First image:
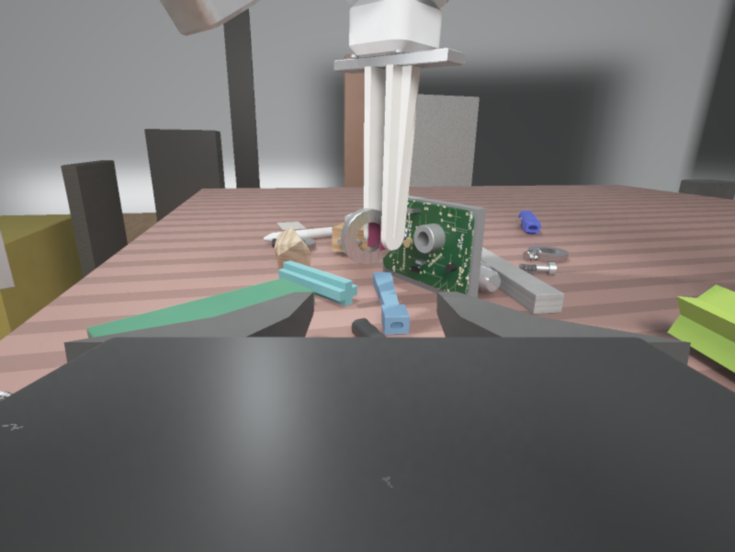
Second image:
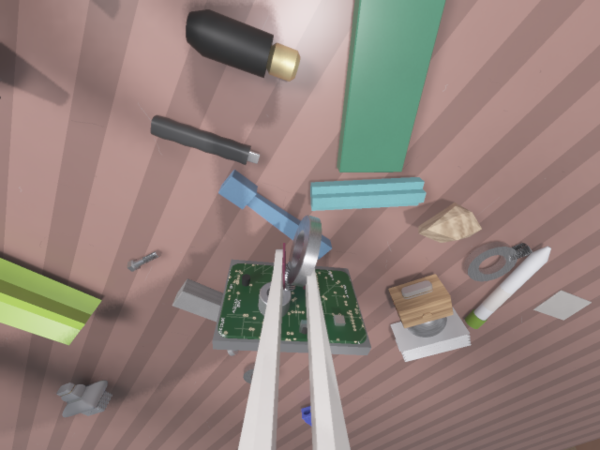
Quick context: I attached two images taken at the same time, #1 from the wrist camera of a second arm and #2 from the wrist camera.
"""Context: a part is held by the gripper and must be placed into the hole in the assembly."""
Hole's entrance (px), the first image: [423, 239]
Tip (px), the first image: [403, 233]
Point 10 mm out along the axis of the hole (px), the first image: [412, 241]
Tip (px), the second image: [287, 284]
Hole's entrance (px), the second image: [275, 293]
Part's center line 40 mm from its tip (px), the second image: [311, 231]
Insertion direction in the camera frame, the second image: [-0.14, 0.83, 0.55]
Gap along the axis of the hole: 13 mm
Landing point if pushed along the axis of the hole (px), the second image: [284, 300]
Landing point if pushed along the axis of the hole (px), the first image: [418, 231]
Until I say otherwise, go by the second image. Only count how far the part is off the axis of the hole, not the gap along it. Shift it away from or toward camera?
Away
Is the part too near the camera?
Yes
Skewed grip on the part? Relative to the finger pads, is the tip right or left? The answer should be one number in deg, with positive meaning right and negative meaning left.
-18.3
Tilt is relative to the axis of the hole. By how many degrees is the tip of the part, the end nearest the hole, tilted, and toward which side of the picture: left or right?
10.0° to the left
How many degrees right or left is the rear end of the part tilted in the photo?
10.0° right.
